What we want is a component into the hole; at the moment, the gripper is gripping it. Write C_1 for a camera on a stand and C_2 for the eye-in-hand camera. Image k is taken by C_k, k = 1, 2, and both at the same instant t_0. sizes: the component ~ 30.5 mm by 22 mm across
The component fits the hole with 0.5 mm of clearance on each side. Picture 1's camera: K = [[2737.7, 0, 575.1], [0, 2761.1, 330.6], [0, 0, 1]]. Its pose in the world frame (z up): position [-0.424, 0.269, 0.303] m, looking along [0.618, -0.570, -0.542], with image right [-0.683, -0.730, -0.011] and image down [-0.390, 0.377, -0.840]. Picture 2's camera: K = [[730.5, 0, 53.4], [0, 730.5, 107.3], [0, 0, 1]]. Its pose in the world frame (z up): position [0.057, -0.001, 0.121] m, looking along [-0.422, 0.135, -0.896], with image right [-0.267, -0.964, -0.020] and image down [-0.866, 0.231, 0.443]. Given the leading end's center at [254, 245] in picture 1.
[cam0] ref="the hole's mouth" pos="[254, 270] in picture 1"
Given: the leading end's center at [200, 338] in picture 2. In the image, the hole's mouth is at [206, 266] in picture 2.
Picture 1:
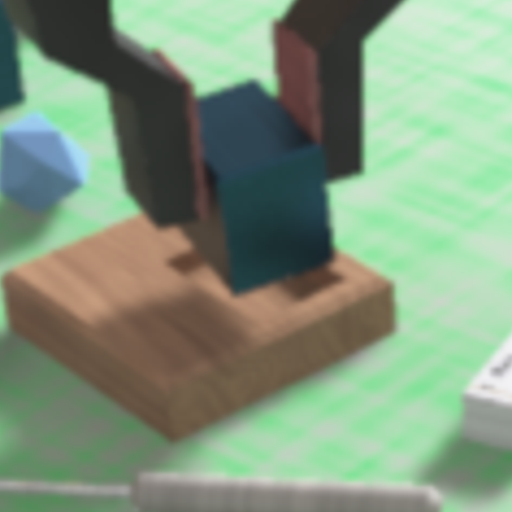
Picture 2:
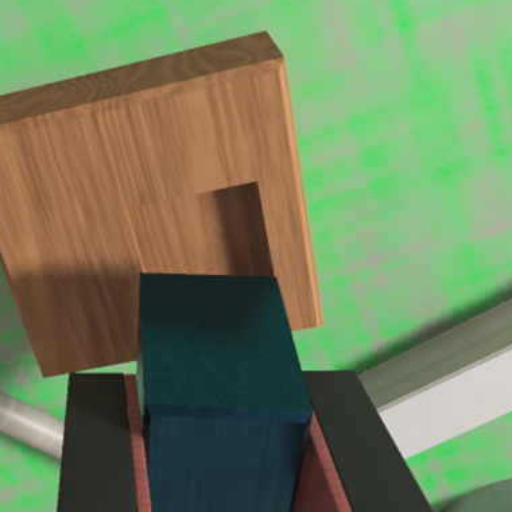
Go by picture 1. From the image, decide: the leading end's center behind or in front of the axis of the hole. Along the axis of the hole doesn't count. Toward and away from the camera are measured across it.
in front
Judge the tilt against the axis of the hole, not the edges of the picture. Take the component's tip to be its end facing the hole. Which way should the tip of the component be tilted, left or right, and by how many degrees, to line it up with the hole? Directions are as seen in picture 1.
Left, 3 degrees
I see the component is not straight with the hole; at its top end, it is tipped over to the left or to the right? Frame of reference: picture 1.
It is tipped to the left.
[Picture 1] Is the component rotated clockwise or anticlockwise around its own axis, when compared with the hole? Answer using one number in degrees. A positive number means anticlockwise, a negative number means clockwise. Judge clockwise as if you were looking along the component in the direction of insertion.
-14
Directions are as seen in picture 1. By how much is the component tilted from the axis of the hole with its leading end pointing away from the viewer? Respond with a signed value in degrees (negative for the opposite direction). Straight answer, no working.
3
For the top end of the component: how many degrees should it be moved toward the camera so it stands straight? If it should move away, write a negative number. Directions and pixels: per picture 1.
-3°
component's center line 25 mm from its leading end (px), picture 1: [239, 138]
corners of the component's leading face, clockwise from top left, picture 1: [179, 227], [271, 196], [331, 264], [237, 298]
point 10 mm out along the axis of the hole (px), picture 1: [250, 227]
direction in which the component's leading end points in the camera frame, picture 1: [0.05, 0.80, 0.60]
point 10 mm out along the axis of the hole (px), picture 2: [216, 303]
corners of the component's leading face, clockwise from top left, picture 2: [145, 273], [268, 277], [251, 397], [140, 392]
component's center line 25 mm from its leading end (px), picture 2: [217, 468]
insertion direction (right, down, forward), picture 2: [0.02, -0.44, 0.90]
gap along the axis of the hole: 10.4 mm
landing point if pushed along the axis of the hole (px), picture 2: [191, 297]
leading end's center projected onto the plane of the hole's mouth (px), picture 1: [258, 290]
